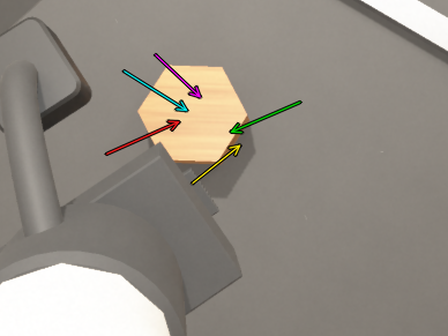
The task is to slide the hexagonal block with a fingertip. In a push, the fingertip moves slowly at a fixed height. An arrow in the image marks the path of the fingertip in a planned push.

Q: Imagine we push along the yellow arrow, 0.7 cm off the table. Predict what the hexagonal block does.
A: It slides, and turns counterclockwise by about 20° (seen from above).

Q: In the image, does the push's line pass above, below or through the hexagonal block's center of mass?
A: Below it

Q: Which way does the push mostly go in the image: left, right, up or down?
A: right
